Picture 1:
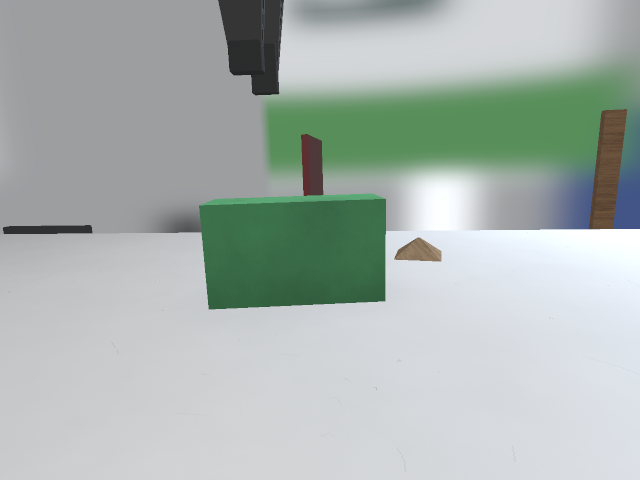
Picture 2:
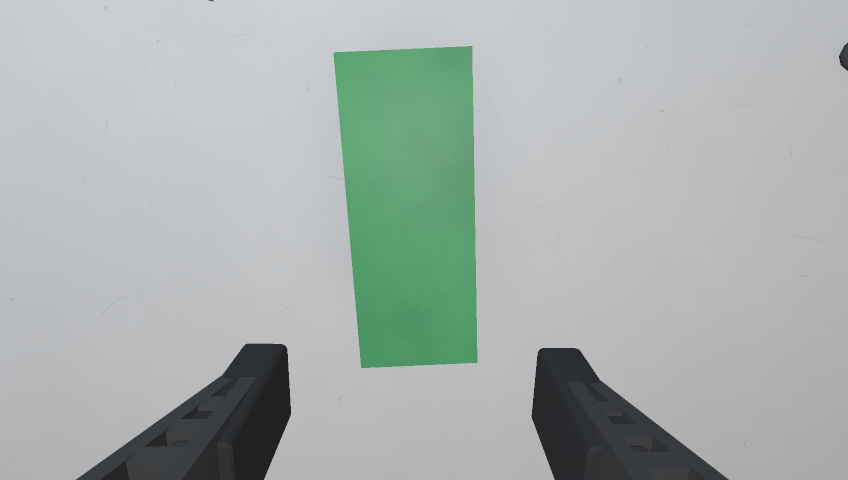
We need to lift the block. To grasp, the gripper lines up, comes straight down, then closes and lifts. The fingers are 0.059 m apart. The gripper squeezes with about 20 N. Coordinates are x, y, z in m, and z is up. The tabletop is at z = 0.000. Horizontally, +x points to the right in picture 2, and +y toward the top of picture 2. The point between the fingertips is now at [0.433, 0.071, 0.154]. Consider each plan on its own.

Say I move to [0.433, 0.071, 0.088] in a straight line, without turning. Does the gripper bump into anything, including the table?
No.

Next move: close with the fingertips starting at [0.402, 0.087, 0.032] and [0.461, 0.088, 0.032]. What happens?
It's held firmly, and lifts cleanly.

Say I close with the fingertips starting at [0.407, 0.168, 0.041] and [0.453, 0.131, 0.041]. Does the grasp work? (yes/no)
no

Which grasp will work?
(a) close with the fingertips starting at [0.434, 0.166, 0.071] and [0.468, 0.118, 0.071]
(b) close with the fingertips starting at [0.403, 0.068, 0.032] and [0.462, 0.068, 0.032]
(b)

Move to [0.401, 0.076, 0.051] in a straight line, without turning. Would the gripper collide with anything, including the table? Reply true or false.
true

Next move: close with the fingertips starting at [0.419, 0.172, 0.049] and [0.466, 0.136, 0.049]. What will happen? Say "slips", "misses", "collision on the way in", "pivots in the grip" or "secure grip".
slips
